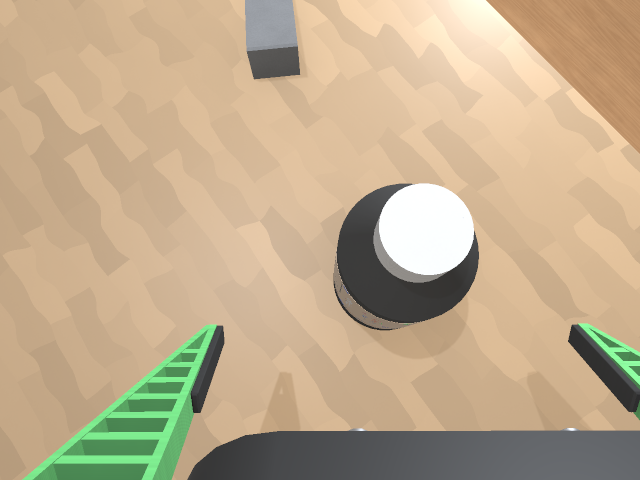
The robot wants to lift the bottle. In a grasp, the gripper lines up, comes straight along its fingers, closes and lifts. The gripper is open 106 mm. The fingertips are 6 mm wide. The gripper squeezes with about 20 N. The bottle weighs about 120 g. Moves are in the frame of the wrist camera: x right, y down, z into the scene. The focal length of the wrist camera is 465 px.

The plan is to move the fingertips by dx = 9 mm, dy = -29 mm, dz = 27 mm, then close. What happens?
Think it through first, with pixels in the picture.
Open fingertips: (264, 238) and (553, 237)
Their height above the table: 69 mm
Way in: clear.
The fingers overlap it by 37 mm from their tips.
Width at the pads: 50 mm
Once gripped, the pads press on it head-on.
Weight: about 120 g
Center of mass: (396, 264)
The pads can hold that.
Answer: It's held firmly, and lifts cleanly.

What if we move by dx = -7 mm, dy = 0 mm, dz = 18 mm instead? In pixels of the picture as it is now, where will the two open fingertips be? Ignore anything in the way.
(213, 323) and (520, 322)
